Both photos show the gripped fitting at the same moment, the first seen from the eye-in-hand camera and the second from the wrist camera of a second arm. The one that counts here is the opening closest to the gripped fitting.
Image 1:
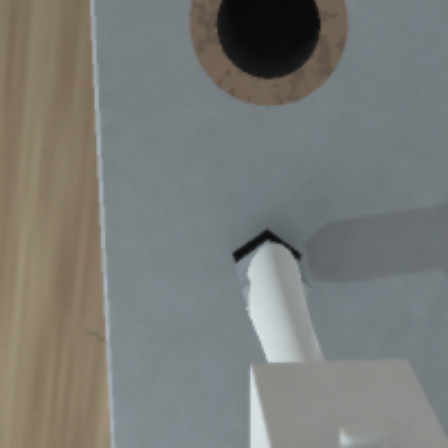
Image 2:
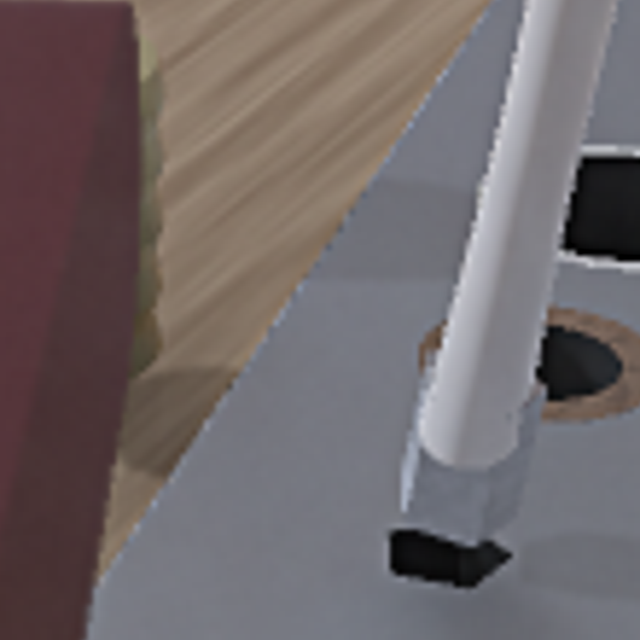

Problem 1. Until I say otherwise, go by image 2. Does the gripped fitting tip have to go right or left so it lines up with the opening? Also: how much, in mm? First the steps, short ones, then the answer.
Tip at (452, 512), opening at (445, 553)
Gap along the axis ≈ 2.7 mm
Pushed straight in, it lands at (449, 554)
Its miss has a component of 4.1 px right
Scale that way ≈ 17.57 px/mm
Offset = 4.1 / 17.57 = 0.2 mm
So: Left, 0.2 mm

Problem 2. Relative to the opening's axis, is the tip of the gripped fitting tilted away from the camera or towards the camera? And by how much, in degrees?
Away, 2 deg

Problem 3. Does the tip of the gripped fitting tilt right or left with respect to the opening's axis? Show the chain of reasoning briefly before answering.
Tip at (452, 512)
20 mm back along its center line: (524, 205)
If it were straight, that would be at (471, 193)
The difference has a component of 53.6 px right
At about 18.47 px/mm, that's 53.6 / 18.47 = 2.9 mm
Its tail end leans asin(2.9 / 20) = 8° that way, so its tip points left
So: Left

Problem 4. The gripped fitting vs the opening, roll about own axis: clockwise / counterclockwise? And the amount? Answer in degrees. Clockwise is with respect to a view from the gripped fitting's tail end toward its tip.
0 deg

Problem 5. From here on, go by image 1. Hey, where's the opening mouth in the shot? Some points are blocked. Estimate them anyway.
(267, 264)

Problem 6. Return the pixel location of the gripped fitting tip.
(267, 272)

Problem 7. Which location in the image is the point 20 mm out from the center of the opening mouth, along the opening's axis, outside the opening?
(255, 329)

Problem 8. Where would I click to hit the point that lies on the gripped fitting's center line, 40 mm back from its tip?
(314, 424)

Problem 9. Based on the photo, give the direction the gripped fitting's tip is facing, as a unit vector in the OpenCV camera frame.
[-0.10, -0.45, 0.89]

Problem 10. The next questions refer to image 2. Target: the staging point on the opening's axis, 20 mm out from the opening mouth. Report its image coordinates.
(464, 238)

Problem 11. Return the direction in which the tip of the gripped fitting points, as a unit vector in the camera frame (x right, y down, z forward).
[-0.18, 0.89, 0.42]

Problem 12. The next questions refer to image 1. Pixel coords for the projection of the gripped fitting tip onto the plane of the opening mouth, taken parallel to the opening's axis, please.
(269, 264)

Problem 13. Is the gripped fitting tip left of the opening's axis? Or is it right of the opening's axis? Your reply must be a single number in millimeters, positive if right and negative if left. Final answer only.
0.2
